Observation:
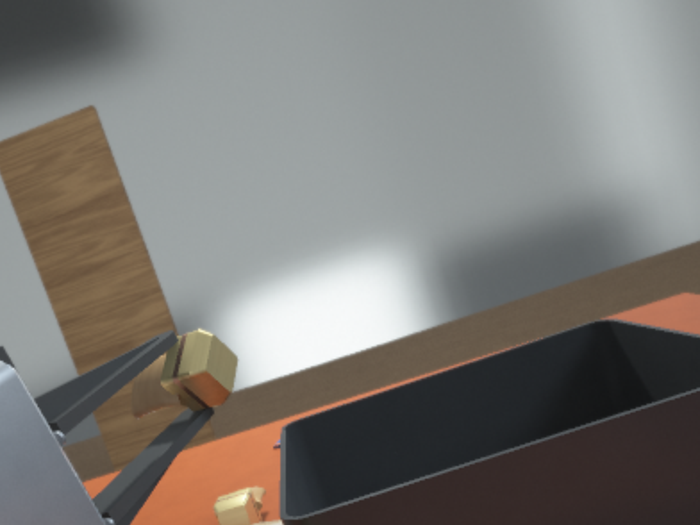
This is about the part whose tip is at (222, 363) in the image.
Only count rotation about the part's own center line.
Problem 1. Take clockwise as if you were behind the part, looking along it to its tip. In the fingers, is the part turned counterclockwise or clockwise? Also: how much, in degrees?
Clockwise, 30.2 degrees
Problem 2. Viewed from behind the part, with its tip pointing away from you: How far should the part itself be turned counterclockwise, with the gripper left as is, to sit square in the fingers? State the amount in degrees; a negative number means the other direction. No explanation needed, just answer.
30.2
